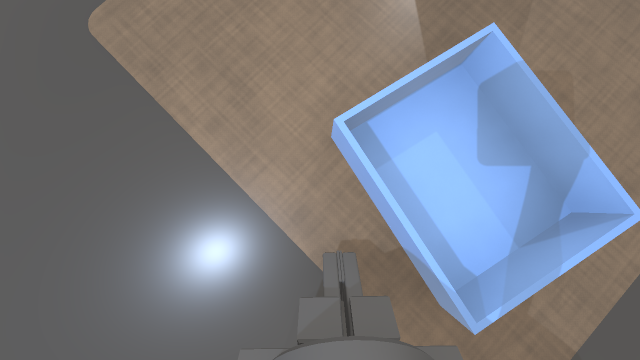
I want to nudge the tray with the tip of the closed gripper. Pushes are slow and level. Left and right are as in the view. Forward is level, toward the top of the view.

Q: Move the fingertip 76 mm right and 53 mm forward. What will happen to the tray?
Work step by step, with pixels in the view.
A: The push goes from [338, 260] to [457, 174].
In the view, it goes mostly right.
The center of mass is at [460, 172].
The push's line passes through the center of mass.
Pushing right, through the center of mass, slides it with almost no turn.
Answer: It slides along with almost no turn.

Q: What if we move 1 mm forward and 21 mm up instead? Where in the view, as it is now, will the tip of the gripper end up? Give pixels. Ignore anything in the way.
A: [341, 268]
